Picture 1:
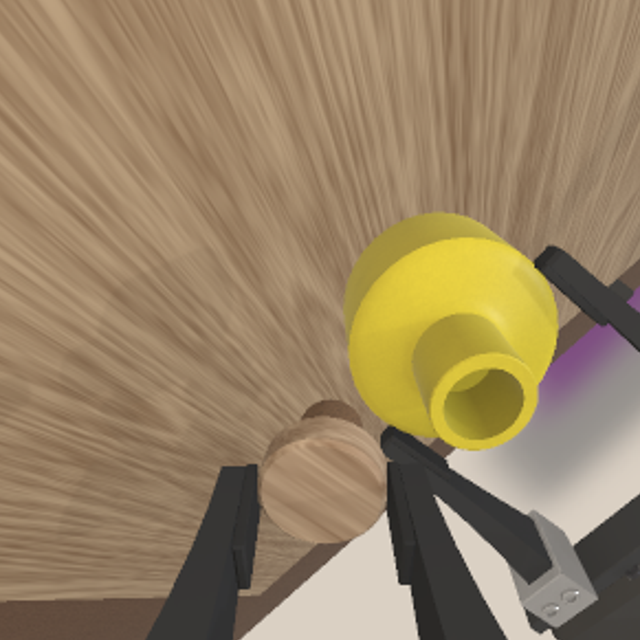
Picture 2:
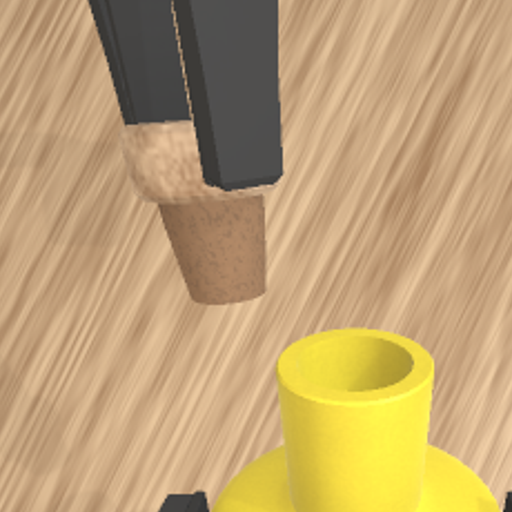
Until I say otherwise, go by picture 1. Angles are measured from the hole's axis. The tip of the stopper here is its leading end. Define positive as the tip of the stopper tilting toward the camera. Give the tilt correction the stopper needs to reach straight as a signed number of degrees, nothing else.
3

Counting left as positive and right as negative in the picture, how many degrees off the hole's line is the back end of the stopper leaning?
5°

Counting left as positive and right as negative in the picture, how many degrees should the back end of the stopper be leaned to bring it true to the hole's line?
-5°

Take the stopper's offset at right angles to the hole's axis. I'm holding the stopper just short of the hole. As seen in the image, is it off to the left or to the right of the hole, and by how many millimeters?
To the left, 33.7 mm

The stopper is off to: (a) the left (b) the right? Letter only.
a
